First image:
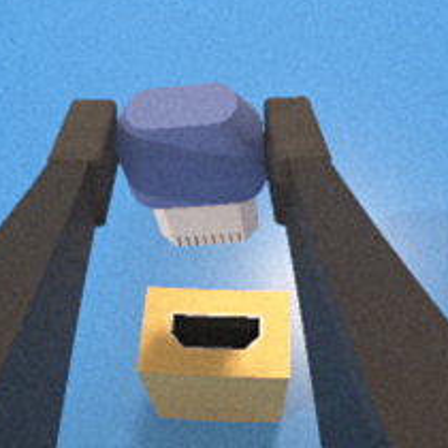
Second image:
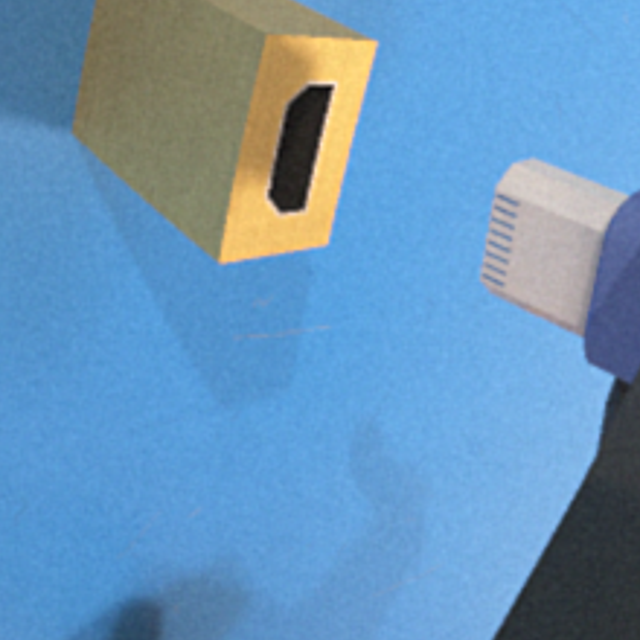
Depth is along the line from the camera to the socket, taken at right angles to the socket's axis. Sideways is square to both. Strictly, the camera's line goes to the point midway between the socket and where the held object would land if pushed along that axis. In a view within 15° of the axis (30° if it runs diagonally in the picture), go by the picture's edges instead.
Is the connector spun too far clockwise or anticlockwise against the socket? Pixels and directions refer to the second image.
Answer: anticlockwise
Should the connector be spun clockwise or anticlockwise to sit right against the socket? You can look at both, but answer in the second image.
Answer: clockwise
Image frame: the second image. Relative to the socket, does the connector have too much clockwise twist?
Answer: No.
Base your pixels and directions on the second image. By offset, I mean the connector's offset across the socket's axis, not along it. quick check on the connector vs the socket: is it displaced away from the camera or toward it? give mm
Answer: away from the camera, 9.4 mm
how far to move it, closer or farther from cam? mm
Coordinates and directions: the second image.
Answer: closer, 9.4 mm
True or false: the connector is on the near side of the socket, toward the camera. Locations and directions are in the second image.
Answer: False
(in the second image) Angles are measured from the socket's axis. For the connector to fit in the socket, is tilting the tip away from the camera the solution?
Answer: No
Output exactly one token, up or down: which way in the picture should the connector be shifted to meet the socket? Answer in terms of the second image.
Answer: down
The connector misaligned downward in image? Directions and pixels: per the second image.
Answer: No
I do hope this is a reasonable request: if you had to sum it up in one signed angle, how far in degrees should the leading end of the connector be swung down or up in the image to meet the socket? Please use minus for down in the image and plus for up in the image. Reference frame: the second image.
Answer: +3°
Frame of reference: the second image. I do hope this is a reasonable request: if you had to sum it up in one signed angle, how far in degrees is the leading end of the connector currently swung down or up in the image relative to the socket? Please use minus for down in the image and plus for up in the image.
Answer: -3°
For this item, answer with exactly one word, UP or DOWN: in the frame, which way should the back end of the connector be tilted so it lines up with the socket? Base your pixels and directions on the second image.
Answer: DOWN
